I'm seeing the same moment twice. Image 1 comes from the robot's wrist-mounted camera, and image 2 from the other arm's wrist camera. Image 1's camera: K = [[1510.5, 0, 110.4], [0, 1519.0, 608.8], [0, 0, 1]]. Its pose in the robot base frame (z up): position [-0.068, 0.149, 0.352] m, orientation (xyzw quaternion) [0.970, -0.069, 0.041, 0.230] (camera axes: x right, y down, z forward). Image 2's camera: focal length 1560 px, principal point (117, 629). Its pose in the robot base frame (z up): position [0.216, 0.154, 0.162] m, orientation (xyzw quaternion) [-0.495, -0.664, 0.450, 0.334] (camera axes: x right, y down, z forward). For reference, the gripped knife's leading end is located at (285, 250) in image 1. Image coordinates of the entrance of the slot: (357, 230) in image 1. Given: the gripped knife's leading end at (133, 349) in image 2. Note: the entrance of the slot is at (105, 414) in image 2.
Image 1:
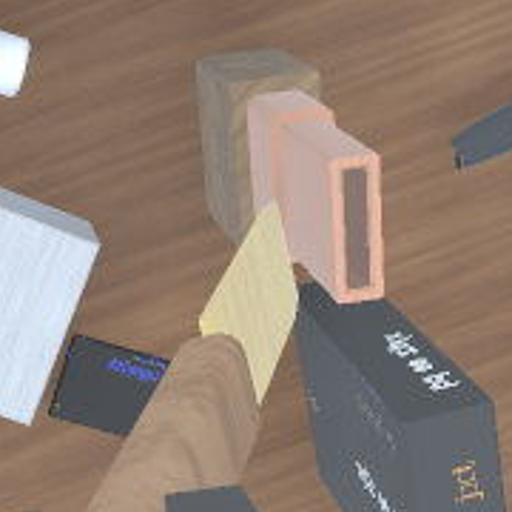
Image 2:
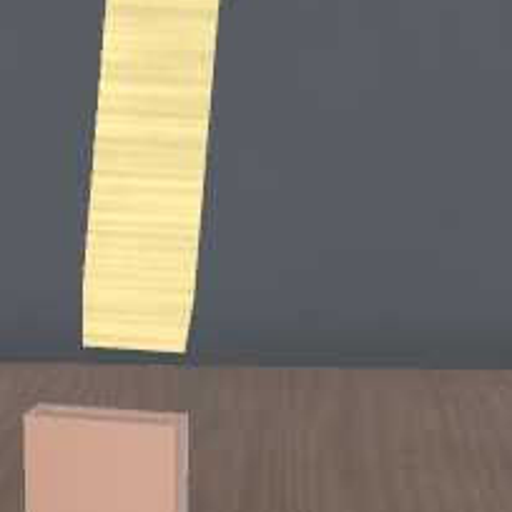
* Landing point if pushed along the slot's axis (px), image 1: (275, 239)

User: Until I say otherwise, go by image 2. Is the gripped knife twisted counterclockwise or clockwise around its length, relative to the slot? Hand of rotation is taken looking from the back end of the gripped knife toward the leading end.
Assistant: Counterclockwise

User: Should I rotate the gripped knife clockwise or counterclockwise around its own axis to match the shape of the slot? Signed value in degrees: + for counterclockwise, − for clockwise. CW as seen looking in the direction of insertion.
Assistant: -9

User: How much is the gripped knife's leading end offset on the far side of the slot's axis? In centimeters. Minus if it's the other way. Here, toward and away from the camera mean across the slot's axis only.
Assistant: 1.32

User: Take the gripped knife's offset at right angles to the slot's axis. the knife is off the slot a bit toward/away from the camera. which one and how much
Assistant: away, 13.2 mm
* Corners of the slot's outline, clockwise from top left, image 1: (343, 171), (366, 167), (371, 287), (348, 290)
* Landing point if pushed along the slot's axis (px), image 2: (133, 394)
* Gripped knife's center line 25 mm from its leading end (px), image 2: (146, 190)

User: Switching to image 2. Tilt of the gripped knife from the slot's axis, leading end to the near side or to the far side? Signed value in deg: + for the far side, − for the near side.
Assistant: -19

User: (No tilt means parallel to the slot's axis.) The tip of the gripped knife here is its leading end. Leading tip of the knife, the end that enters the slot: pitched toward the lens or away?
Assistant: Toward the lens

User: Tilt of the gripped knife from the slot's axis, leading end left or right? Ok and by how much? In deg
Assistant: 5° left

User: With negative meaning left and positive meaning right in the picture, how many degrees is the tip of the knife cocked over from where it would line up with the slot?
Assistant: -5°

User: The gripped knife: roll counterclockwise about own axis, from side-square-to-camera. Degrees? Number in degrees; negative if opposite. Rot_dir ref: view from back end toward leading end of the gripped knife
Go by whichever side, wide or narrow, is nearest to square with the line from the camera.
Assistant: -6
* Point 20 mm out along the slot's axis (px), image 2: (105, 281)
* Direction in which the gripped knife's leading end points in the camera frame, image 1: [0.23, -0.48, 0.85]
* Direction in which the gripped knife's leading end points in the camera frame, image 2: [-0.08, 1.00, 0.04]
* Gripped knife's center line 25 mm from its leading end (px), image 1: (262, 297)
